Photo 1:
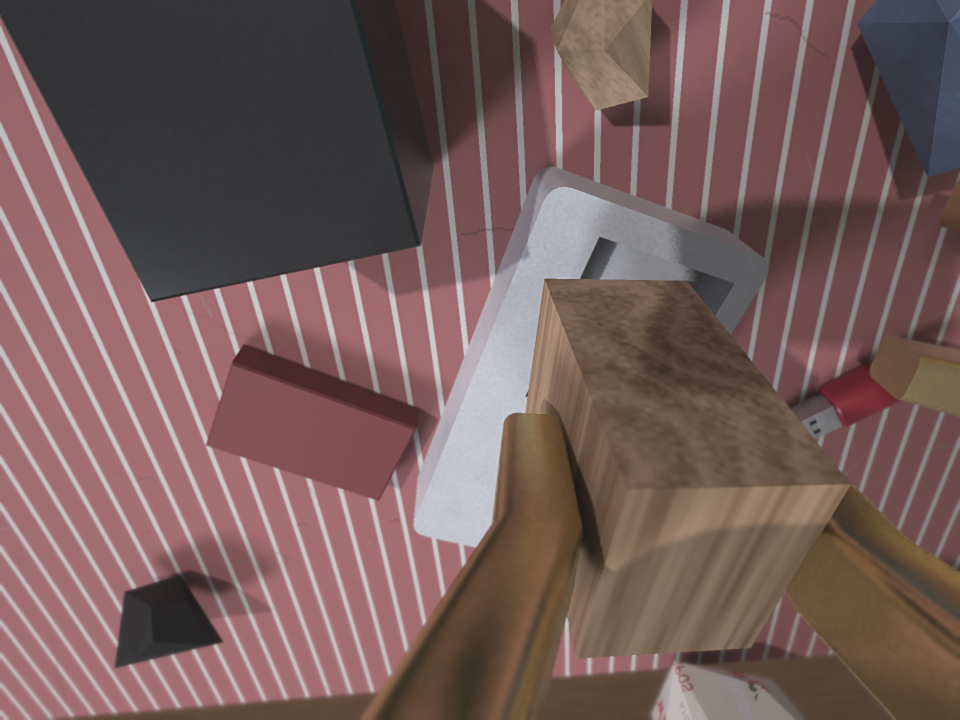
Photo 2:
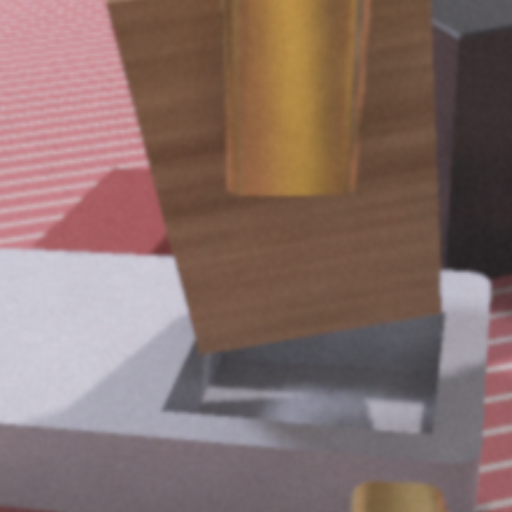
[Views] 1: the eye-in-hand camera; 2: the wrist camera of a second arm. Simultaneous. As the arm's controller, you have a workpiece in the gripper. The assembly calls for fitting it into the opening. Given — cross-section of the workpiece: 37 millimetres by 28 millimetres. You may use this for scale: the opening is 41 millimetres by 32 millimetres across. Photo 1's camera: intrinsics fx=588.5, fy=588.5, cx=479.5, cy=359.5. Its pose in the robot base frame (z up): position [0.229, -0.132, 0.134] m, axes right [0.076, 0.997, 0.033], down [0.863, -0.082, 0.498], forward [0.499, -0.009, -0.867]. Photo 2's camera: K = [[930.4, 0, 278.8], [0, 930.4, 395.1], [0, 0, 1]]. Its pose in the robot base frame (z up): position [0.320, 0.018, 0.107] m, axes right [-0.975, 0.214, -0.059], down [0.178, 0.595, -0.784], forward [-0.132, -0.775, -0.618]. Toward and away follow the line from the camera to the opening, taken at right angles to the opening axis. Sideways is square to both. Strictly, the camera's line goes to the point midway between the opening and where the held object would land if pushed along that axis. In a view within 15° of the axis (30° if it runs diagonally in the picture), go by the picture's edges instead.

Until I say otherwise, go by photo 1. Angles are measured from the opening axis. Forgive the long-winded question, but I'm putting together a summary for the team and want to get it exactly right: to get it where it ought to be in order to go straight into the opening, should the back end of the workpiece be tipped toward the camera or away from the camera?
Toward
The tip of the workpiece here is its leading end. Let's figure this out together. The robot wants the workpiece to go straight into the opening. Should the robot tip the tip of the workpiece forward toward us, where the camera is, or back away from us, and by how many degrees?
Back away from us, 6.5 degrees.
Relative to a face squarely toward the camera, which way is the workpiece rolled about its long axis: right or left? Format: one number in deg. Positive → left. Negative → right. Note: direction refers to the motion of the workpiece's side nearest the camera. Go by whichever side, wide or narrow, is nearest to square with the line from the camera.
-29.4
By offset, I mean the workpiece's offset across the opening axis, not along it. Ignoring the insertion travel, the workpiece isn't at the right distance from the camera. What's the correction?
Move it farther from the camera.
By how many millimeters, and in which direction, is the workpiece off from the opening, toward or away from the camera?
5 mm toward the camera
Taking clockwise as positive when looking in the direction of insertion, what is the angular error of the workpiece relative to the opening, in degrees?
-16.1°
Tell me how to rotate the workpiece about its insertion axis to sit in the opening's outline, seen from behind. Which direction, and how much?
Clockwise, 16.1 degrees
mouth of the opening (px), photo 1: (624, 342)
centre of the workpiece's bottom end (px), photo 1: (598, 358)
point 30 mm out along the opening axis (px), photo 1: (665, 421)
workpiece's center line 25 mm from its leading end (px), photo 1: (635, 441)
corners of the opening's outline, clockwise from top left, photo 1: (599, 236), (734, 283), (646, 430), (525, 396)
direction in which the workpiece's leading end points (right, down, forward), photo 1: [-0.09, -0.58, 0.81]
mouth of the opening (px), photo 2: (311, 359)
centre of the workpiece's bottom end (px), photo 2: (309, 280)
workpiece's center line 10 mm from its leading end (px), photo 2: (301, 228)
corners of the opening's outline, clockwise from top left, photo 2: (213, 298), (446, 312), (432, 434), (160, 411)
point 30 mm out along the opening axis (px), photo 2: (303, 187)
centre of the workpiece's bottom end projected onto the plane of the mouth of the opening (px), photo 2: (312, 330)
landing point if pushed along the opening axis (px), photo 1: (589, 337)
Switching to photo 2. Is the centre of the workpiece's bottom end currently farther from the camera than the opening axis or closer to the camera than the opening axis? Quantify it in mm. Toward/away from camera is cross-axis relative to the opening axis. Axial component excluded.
8 mm farther
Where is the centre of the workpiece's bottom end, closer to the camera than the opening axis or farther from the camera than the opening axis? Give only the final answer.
farther
